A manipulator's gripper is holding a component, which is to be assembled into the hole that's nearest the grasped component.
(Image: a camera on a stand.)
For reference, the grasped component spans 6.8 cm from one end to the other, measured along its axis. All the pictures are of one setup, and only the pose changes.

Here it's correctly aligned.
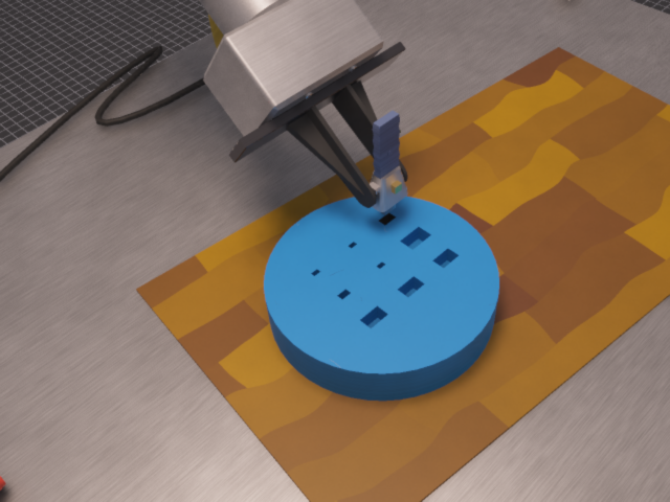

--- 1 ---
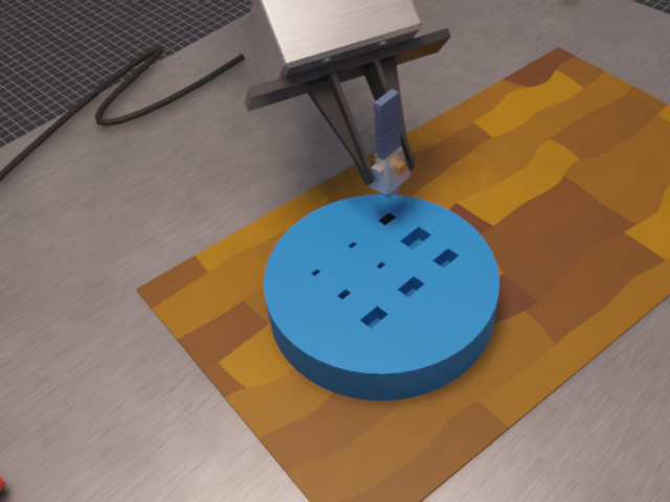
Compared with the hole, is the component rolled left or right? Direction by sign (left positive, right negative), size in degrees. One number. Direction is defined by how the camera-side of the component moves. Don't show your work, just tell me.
-4
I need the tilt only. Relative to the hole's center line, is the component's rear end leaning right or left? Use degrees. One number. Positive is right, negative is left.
-2

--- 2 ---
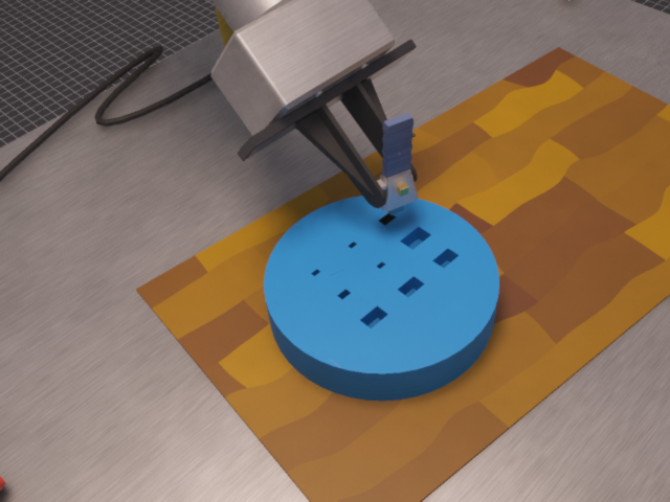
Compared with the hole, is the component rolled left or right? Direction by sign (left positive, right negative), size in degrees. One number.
17
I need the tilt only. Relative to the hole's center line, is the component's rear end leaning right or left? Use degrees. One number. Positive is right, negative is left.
1

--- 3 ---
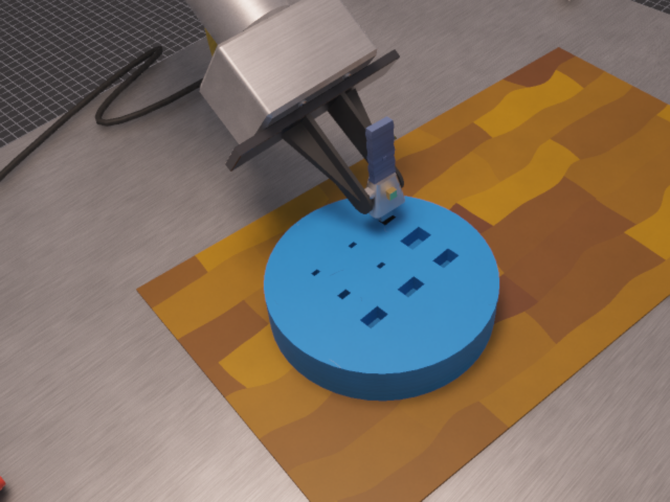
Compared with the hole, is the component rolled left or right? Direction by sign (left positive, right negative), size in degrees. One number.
5
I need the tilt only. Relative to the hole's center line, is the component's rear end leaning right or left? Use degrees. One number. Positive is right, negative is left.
-2

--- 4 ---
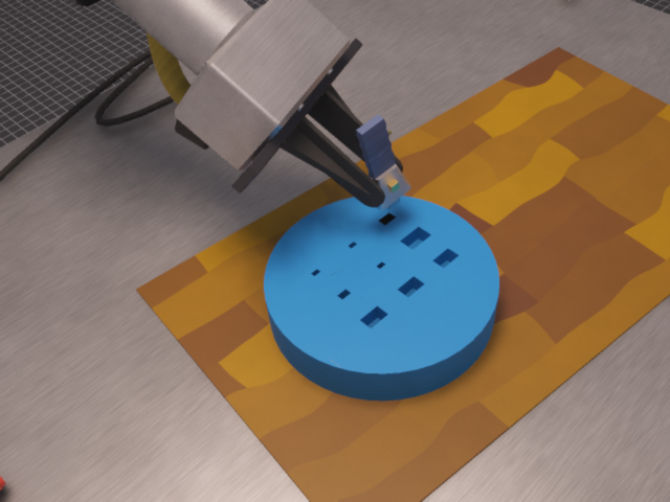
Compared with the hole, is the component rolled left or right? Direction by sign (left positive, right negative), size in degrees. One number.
8
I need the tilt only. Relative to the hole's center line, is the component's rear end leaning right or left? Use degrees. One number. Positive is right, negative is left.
-10
